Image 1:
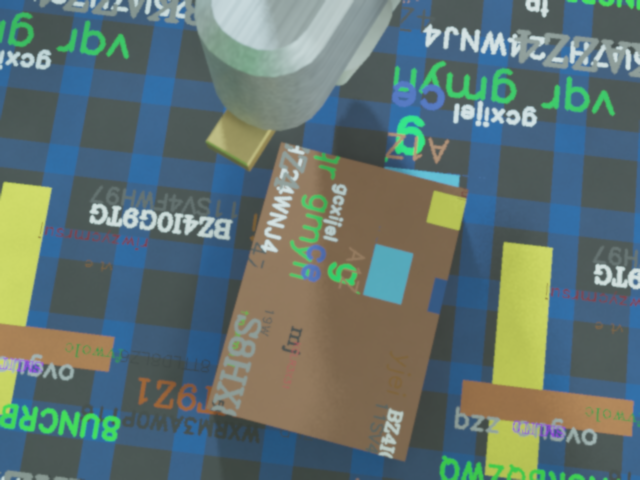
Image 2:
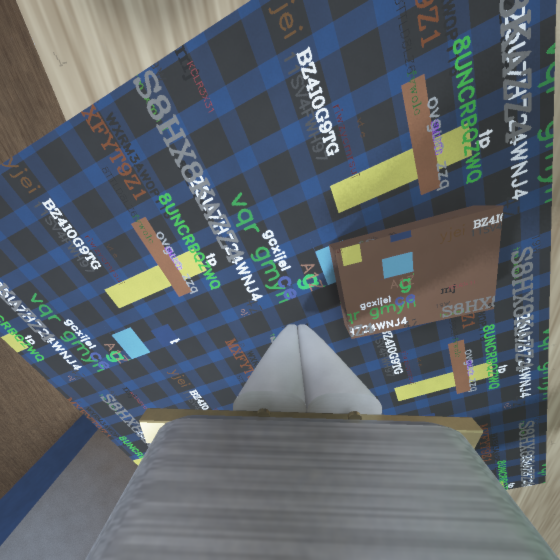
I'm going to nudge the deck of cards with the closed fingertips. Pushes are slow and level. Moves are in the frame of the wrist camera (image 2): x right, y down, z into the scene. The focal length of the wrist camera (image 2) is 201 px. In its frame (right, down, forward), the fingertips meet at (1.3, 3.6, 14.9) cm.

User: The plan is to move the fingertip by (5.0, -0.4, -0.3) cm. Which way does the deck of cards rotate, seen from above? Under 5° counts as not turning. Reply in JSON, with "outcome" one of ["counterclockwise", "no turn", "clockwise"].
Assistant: {"outcome": "counterclockwise"}

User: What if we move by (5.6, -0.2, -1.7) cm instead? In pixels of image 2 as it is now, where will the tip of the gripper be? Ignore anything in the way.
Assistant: (385, 332)

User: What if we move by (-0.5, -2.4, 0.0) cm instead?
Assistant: (290, 296)
